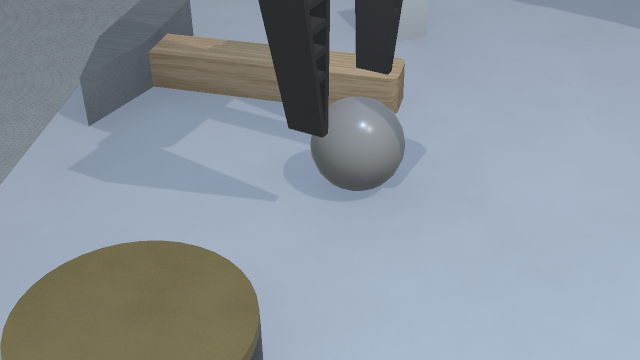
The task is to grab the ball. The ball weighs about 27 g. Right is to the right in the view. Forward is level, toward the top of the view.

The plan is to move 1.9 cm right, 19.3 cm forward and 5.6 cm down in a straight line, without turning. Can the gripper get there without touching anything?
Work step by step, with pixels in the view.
Path of the gripper's tip: (342, 98) to (364, 34)
Height above the table: 4.4 cm to -1.2 cm
After 2.1 cm, a finger hits the ball at (331, 120).
Answer: No
